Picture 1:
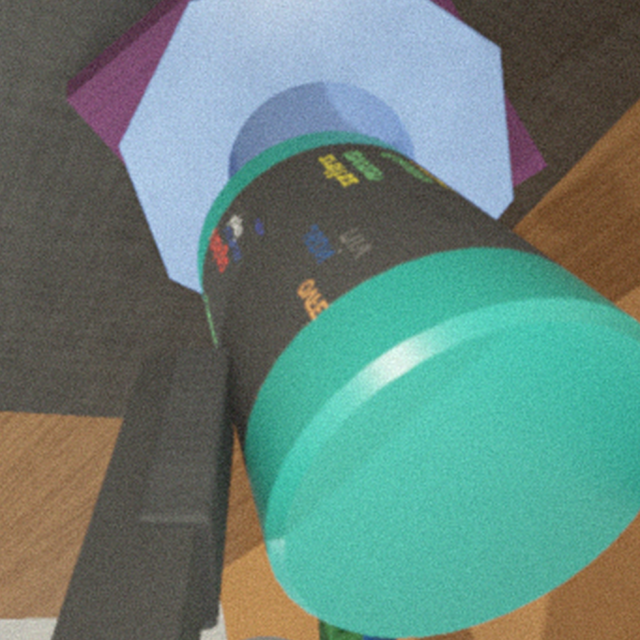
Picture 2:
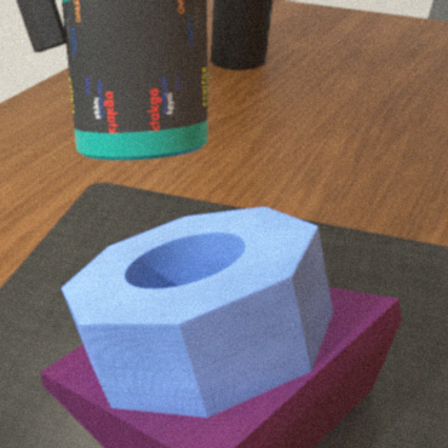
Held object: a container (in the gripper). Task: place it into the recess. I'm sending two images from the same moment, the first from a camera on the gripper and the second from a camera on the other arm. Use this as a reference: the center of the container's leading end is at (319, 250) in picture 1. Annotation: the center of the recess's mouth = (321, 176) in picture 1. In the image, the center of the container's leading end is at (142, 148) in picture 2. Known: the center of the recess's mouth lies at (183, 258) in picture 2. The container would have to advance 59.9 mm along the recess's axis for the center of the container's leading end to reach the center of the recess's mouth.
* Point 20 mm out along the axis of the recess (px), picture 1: (326, 198)
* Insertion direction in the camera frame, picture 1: [0.00, -0.45, 0.89]
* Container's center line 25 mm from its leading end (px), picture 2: (139, 93)
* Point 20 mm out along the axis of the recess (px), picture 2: (173, 223)
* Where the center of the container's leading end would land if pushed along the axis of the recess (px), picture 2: (174, 259)
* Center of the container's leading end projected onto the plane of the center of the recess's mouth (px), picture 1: (309, 171)
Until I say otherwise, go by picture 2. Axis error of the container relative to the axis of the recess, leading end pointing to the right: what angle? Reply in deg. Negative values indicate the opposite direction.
-13.5
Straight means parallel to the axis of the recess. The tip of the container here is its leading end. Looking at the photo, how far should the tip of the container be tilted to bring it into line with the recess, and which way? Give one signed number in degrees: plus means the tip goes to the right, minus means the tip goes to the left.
13.5°
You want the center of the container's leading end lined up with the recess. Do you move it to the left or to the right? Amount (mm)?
4.4 mm right
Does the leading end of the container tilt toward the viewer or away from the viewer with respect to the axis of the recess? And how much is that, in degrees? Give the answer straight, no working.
0.0°
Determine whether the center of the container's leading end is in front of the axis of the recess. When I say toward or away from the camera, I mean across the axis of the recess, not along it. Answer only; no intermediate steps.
No
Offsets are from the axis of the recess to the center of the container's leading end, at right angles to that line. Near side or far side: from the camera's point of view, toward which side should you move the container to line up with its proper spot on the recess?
Near side
